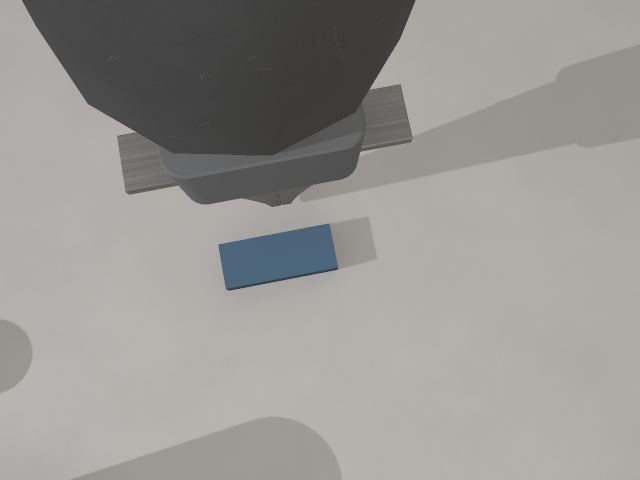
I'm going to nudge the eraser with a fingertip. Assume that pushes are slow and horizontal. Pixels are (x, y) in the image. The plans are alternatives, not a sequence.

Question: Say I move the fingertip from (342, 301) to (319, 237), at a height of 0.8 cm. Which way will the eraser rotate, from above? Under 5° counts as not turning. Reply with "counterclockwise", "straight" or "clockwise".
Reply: counterclockwise

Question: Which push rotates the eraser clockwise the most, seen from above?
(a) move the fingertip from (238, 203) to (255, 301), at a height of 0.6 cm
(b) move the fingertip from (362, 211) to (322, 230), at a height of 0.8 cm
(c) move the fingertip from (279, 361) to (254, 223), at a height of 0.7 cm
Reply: (c)

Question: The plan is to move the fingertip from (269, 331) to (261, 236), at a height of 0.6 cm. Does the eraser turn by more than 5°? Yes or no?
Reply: Yes

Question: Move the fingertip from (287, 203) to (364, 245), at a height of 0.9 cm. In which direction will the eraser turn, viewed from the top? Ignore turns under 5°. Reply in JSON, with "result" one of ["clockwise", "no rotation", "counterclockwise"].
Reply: {"result": "clockwise"}

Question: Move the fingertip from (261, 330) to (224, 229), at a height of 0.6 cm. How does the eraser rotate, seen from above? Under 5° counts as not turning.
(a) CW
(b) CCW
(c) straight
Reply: a

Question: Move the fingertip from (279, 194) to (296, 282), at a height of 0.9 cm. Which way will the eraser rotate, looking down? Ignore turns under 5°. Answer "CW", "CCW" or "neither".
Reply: CW

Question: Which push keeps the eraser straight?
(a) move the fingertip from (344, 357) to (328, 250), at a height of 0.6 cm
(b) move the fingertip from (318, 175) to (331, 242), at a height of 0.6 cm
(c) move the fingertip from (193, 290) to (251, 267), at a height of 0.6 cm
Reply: (c)

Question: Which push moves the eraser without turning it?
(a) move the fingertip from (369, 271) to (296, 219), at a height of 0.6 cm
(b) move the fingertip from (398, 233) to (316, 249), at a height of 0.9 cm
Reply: (b)
